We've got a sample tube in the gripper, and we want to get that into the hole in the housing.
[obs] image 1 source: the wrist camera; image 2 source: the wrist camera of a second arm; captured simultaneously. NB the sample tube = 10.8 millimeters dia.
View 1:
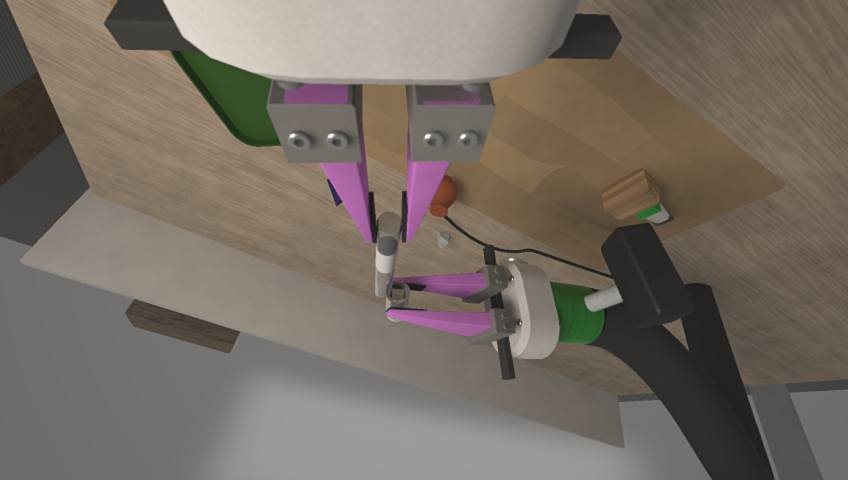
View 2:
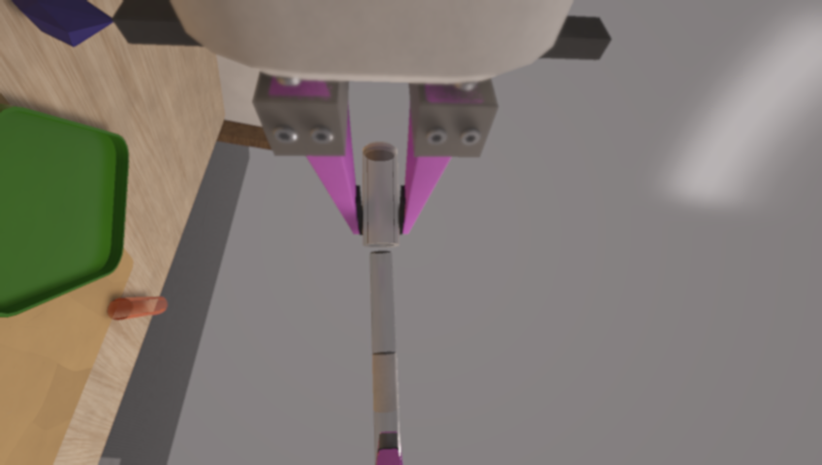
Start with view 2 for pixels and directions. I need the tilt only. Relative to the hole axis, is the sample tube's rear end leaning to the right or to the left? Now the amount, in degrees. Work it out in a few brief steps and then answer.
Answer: Tip at (380, 252)
50 mm back along its center line: (384, 364)
If it were straight, that would be at (382, 363)
The difference has a component of 2.1 px to the right
At about 2.26 px/mm, that's 2.1 / 2.26 = 0.9 mm
Its rear end leans asin(0.9 / 50) = 1° that way, so its tip points to the left
Answer: right, 1°
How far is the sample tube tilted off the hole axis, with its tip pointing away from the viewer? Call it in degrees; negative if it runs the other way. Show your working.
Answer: Tip at (380, 252)
50 mm back along its center line: (384, 364)
If it were straight, that would be at (382, 363)
The difference has a component of 1.1 px toward the viewer
At about 0.49 px/mm, that's 1.1 / 0.49 = 2.2 mm
Its rear end leans asin(2.2 / 50) = 3° that way, so its tip points away from the viewer
Answer: 3
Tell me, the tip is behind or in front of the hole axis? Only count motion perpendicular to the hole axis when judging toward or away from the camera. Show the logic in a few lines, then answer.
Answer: View 2: tip at (380, 252), hole at (381, 245)
View 1: tip at (382, 291), hole at (398, 292)
Let g be the gap along the axis, d the offset away from view 2's camera, and s the offset to the right in view 2
s ≈ -0.2 mm
In view 2 it looks 3.2 mm out along the axis: 0.99 g + 0.13 d = 3.2
In view 1 it looks -10.0 mm across the axis (right is positive): -1.0 d + 0.09 s = -10.0
Solving: g = 1.9 mm, d = 10.0 mm
Answer: behind
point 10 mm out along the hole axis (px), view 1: (398, 286)
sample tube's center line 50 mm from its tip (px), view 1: (385, 260)
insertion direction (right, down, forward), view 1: [-0.09, 0.47, 0.88]
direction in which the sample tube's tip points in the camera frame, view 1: [-0.14, 0.46, 0.88]
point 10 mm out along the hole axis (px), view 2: (381, 267)
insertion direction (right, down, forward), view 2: [-0.03, -0.99, 0.17]
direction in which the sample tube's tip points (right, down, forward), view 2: [-0.05, -0.98, 0.21]
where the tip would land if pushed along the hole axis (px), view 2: (380, 248)
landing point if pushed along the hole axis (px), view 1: (382, 292)
